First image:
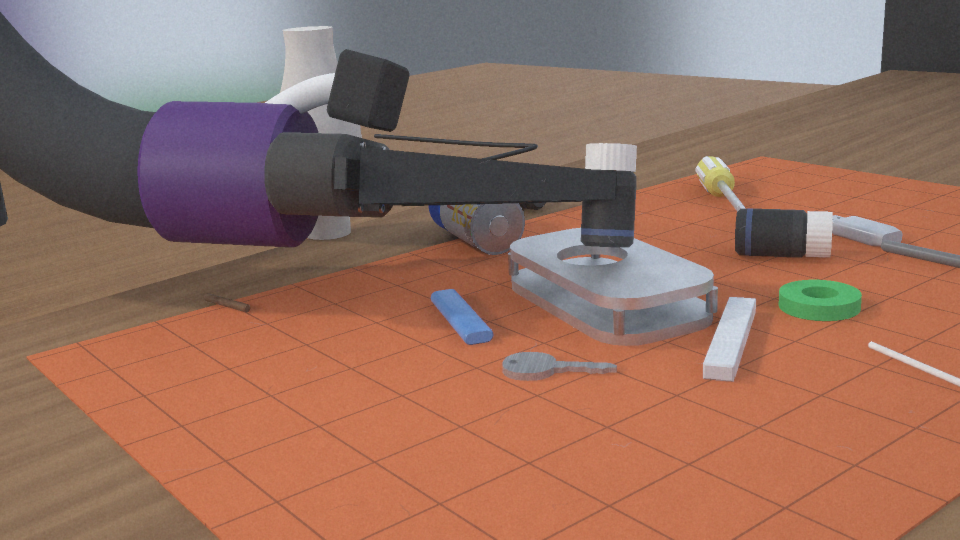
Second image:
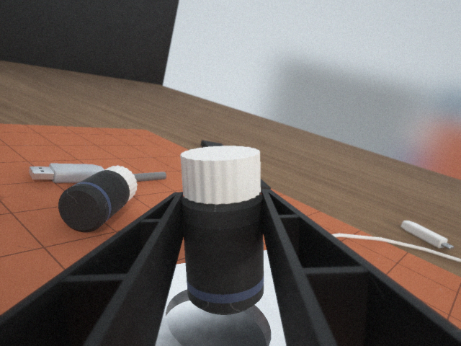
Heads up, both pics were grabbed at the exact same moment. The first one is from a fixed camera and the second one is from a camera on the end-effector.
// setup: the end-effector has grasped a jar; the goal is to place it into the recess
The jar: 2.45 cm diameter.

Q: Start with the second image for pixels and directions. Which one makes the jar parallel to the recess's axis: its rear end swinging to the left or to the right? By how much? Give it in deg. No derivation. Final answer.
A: right, 16°

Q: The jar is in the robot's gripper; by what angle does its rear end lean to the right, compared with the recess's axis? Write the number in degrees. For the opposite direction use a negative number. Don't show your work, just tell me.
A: -16

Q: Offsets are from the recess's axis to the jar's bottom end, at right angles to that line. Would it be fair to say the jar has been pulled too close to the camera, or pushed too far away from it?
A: pushed

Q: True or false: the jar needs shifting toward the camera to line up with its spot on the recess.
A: True
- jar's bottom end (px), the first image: (606,246)
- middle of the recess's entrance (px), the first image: (592,254)
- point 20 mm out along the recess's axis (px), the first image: (591,213)
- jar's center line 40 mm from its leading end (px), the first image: (610,160)
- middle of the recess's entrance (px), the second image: (219,319)
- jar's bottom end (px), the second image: (226,295)
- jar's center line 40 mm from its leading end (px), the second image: (221,175)
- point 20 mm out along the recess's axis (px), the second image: (235,263)
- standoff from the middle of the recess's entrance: 4.3 mm
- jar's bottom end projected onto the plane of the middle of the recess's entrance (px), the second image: (222,306)
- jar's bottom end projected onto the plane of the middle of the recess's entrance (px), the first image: (606,255)

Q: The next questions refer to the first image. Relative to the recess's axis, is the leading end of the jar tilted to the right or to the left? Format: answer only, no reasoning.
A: left

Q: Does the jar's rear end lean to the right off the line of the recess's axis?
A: yes
